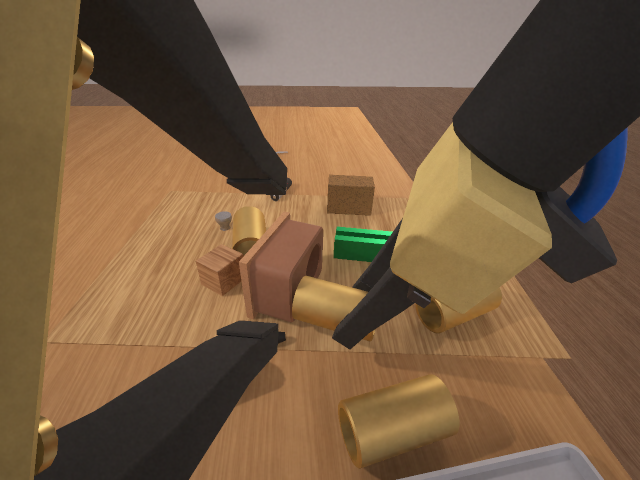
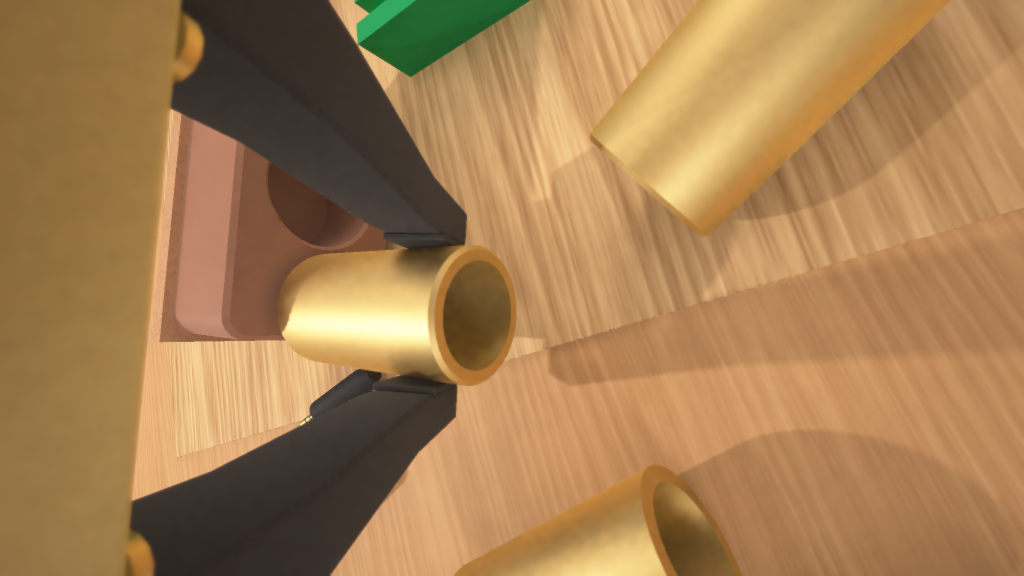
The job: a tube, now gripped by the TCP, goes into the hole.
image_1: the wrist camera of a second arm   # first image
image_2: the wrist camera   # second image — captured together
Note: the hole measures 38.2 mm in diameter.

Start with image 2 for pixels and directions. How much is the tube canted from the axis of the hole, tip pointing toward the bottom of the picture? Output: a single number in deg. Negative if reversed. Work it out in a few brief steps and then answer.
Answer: Tip at (330, 308)
50 mm back along its center line: (441, 313)
If it were straight, that would be at (441, 313)
The difference has a component of 0.0 px toward the top of the picture
At about 3.61 px/mm, that's 0.0 / 3.61 = 0.0 mm
Its rear end leans asin(0.0 / 50) = 0° that way
So: 0

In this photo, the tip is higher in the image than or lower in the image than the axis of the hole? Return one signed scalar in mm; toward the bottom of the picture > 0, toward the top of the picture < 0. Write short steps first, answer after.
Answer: Tip at (330, 308), hole at (325, 190)
Gap along the axis ≈ 3.5 mm
Pushed straight in, it lands at (324, 307)
Its miss has a component of 116.9 px toward the bottom of the picture
Scale that way ≈ 2.96 px/mm
Offset = 116.9 / 2.96 = 39.5 mm
So: 39.5

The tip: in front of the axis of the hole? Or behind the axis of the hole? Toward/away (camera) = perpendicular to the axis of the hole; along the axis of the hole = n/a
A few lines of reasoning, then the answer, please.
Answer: Image 2: tip at (330, 308), hole at (325, 190)
Image 1: tip at (300, 297), hole at (313, 264)
Let g be the gap along the axis, d the offset away from image 2's camera, and s the offset downward in image 2
s ≈ 39.4 mm
In image 2 it looks -9.1 mm out along the axis: 0.58 g + 0.8 d - 0.16 s = -9.1
In image 1 it looks -4.0 mm out along the axis: 0.97 g + 0.21 d - 0.15 s = -4.0
Solving: g = 3.2 mm, d = -5.8 mm
So: in front
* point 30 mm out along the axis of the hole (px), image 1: (345, 272)
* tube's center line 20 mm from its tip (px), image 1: (323, 303)
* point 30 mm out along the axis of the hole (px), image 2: (385, 179)
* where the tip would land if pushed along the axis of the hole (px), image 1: (296, 296)
